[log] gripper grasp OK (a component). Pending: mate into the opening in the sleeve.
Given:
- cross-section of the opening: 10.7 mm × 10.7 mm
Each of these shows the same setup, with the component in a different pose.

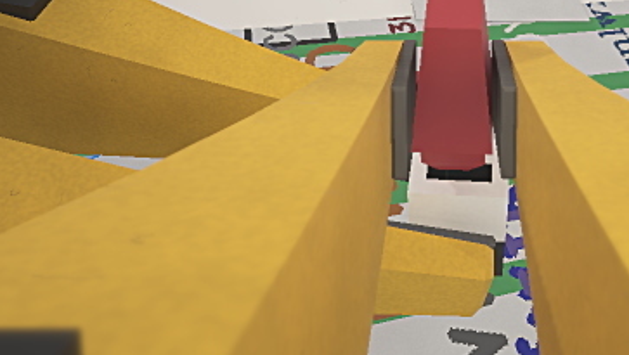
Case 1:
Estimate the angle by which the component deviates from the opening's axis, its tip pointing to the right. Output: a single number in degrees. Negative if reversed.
0

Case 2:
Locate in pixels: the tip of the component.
[454, 157]

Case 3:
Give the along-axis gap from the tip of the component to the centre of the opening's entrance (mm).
0.2 mm

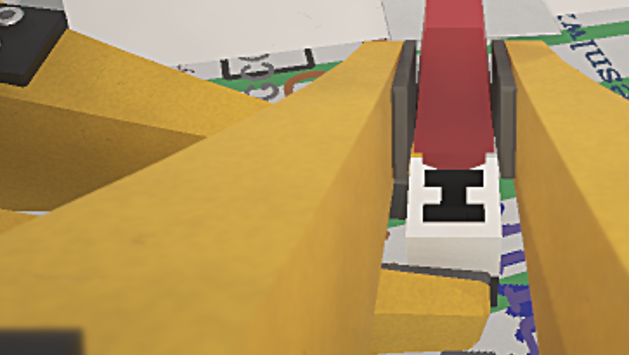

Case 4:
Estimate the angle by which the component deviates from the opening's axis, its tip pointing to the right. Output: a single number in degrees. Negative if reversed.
0

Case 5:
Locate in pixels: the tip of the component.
[453, 157]

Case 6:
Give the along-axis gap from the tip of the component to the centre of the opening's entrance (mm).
10.6 mm

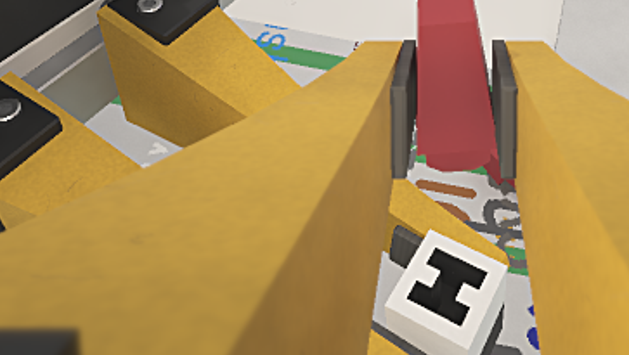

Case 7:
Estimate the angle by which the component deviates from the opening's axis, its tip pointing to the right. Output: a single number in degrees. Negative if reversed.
3

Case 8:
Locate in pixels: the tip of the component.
[458, 158]

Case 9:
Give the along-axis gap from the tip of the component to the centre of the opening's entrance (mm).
24.0 mm

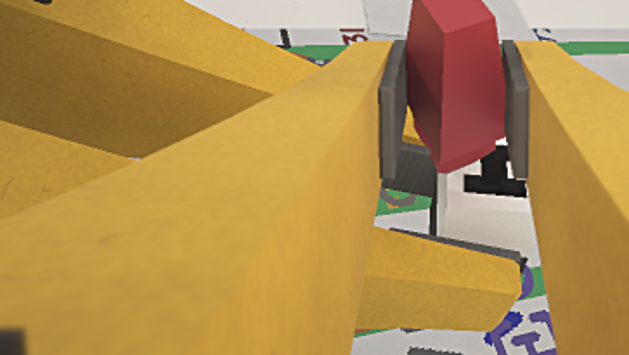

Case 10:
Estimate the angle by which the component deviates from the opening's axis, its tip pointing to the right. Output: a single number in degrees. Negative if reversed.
8

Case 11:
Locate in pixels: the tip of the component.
[453, 157]

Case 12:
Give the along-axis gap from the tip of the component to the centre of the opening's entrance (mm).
2.5 mm

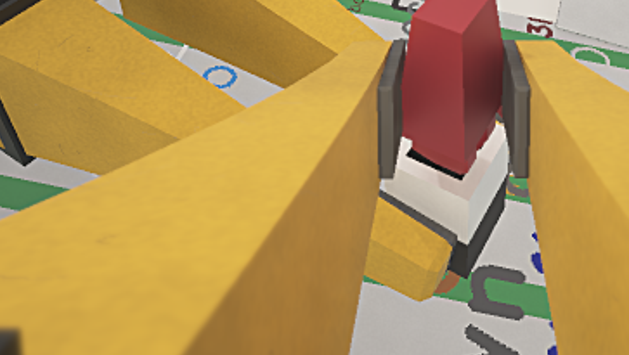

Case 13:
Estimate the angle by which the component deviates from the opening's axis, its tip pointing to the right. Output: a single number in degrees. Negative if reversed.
0

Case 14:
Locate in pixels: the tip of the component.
[454, 157]

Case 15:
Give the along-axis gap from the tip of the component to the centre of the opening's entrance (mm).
0.3 mm

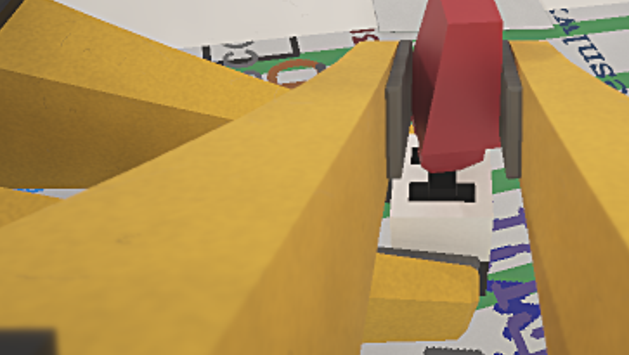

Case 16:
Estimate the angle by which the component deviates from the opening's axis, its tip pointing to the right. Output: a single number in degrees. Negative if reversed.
-5

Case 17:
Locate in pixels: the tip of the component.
[443, 159]

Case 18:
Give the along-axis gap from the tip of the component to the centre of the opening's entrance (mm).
1.2 mm

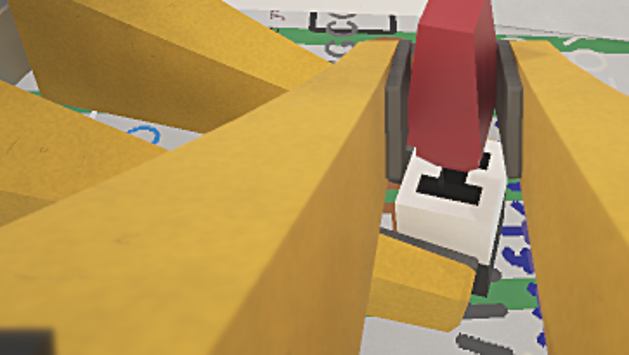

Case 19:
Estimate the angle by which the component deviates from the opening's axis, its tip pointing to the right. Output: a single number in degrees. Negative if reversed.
0

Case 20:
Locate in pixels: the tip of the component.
[454, 156]

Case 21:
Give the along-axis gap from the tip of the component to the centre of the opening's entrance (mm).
4.0 mm
